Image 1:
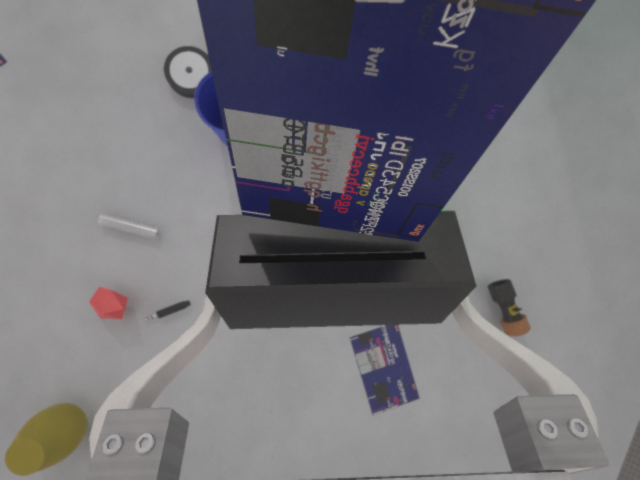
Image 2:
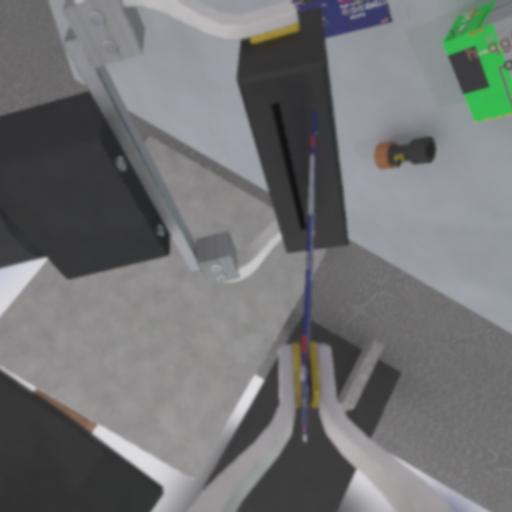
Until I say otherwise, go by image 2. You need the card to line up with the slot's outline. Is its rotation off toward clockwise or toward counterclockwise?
It's off toward clockwise.
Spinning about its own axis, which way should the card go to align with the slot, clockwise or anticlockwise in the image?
It should go anticlockwise.
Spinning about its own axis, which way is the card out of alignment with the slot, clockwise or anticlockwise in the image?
It's out clockwise.
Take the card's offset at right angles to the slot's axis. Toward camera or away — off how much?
1.6 mm toward the camera.
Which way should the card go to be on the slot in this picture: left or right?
left
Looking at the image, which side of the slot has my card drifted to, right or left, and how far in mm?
Right, 7.9 mm
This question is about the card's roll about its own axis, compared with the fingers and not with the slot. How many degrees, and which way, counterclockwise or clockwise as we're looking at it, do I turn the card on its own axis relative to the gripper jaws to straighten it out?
3 degrees clockwise
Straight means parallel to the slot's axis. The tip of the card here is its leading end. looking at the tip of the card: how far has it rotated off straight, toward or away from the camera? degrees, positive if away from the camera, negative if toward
-5°
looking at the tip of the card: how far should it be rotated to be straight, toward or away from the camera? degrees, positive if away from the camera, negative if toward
+5°
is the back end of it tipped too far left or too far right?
left
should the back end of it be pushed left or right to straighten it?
right
